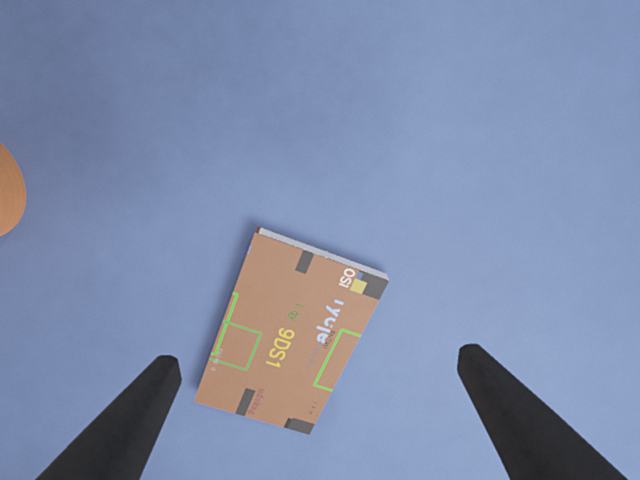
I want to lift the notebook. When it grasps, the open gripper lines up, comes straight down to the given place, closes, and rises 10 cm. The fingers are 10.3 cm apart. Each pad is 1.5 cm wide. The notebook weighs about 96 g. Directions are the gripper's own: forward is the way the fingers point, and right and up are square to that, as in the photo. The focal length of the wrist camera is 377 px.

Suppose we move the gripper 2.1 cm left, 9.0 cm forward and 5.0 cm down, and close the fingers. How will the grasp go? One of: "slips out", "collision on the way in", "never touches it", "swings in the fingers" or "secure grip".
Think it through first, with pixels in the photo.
Open fingertips: (206, 338) and (367, 333)
Their height above the table: 0.6 cm
Way in: clear.
The fingers overlap it by 0.5 cm from their tips.
Width at the pads: 9.5 cm
Once gripped, the pads press on it about 25° from head-on.
Weight: about 96 g
Center of mass: (285, 339), 0.4 cm horizontally from the middle of where it's gripped
The pads can hold that.
Answer: secure grip

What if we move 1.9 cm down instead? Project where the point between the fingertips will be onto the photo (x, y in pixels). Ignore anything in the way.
(320, 404)

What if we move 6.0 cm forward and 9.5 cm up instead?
(309, 90)

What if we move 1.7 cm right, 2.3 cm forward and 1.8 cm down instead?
(356, 361)
